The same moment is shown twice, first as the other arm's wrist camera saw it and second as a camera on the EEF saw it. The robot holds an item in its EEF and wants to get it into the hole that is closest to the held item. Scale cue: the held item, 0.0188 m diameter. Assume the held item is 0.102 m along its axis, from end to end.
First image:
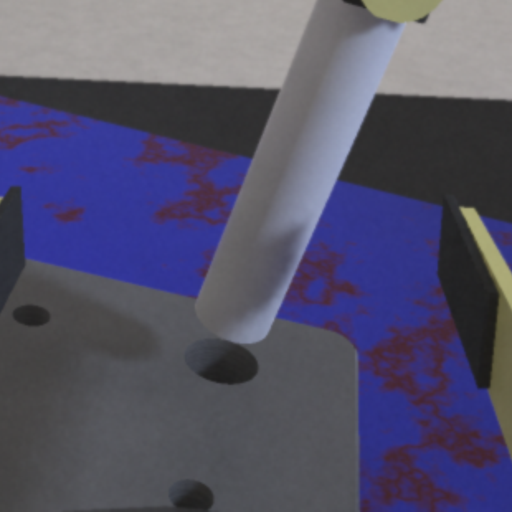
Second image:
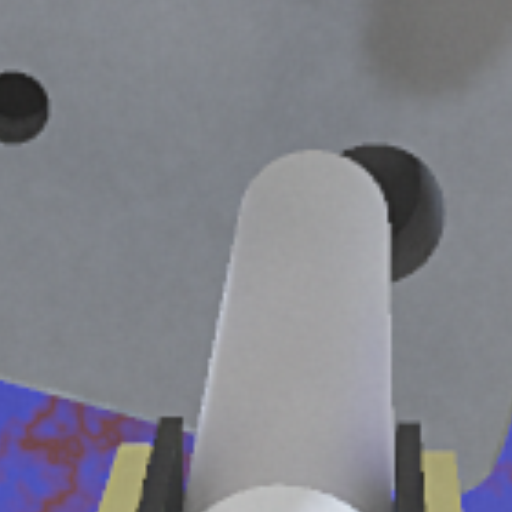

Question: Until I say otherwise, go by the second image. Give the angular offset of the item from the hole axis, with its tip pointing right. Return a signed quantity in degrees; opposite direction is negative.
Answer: 7.4
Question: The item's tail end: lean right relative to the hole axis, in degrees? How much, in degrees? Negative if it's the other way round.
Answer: -7.4
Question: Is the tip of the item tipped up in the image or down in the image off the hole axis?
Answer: Up
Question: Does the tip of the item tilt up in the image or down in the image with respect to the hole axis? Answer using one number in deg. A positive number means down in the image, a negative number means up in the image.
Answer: -6.0
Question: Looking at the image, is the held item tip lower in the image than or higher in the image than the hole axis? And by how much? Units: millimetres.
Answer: Higher, 3.2 mm
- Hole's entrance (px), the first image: [221, 360]
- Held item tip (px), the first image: [232, 315]
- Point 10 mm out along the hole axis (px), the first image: [229, 327]
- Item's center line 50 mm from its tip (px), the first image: [305, 142]
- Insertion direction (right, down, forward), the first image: [-0.20, 0.92, 0.33]
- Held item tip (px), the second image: [313, 222]
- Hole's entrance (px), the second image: [373, 215]
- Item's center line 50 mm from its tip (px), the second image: [301, 365]
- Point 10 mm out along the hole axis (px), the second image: [383, 230]
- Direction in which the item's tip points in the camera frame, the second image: [0.02, -0.30, 0.95]
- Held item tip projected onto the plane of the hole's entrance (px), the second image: [298, 193]
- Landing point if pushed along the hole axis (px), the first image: [216, 385]
